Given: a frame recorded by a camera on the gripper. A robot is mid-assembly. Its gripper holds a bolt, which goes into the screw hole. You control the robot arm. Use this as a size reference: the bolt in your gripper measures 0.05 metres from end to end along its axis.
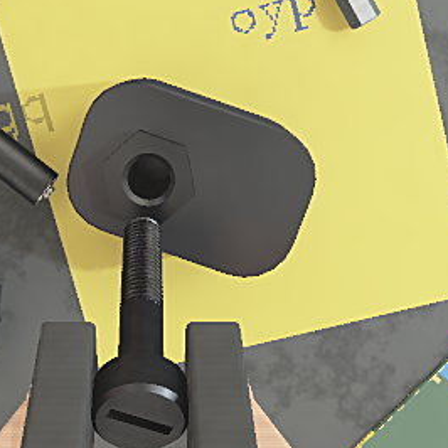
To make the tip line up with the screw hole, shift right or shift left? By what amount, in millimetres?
Right, 0.5 mm

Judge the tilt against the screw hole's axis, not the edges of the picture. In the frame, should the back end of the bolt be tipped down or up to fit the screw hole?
up

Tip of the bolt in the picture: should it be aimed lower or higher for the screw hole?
lower

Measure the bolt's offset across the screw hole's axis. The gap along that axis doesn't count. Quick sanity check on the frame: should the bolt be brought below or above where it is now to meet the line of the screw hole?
Above

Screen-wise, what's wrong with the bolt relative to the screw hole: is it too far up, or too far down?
It's too far down on the screen.

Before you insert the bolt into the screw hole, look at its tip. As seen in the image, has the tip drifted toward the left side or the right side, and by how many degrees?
The left side, 3 degrees

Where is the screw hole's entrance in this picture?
(148, 179)

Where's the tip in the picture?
(142, 231)

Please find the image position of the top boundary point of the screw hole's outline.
(148, 158)

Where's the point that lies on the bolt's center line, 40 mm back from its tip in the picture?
(140, 375)

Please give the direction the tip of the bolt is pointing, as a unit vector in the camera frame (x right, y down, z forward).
[0.00, -0.54, 0.84]

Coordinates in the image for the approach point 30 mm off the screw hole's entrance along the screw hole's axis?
(137, 205)

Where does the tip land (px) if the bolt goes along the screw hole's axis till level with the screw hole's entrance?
(145, 221)

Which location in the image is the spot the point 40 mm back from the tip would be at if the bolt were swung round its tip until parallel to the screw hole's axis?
(123, 288)
